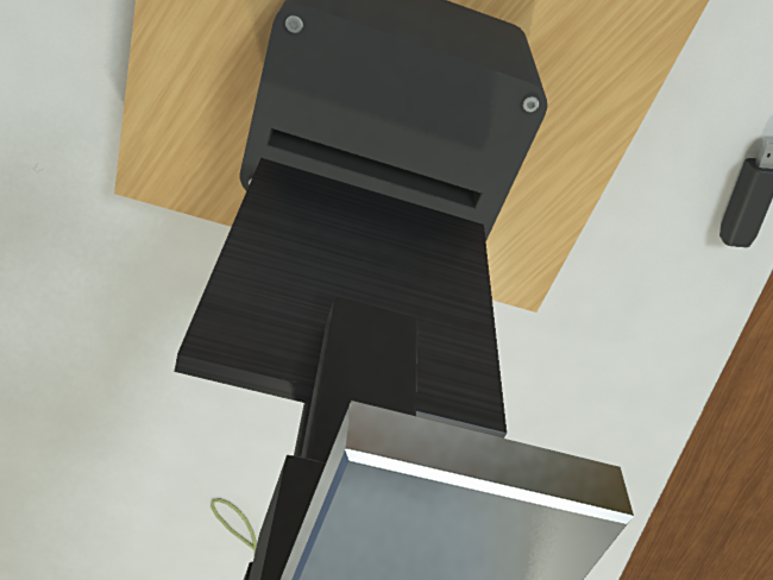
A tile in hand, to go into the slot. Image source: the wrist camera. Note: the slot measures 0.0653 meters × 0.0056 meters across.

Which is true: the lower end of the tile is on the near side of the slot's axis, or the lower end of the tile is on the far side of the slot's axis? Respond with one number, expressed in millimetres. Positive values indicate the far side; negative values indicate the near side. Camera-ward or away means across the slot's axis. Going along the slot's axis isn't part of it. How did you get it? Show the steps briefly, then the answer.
Leading end at [373, 199], slot at [376, 170]
Gap along the axis ≈ 17.5 mm
Pushed straight in, it lands at [377, 170]
Its miss has a component of 0.3 px to the near side
Scale that way ≈ 2.96 px/mm
Offset = 0.3 / 2.96 = 0.1 mm
Answer: -0.1
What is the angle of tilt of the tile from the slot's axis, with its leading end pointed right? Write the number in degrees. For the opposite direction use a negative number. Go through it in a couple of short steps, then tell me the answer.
Leading end at [373, 199]
30 mm back along its center line: [365, 259]
If it were straight, that would be at [364, 259]
The difference has a component of 0.2 px right
At about 4.07 px/mm, that's 0.2 / 4.07 = 0.0 mm
Its tail end leans asin(0.0 / 30) = 0° that way
Answer: 0
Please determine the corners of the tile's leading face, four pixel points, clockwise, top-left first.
[261, 157], [484, 224], [477, 238], [257, 172]
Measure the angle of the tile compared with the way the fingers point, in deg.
1
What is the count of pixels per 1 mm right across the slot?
3.3
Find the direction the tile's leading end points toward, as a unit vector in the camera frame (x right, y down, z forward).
[0.00, -0.57, 0.82]
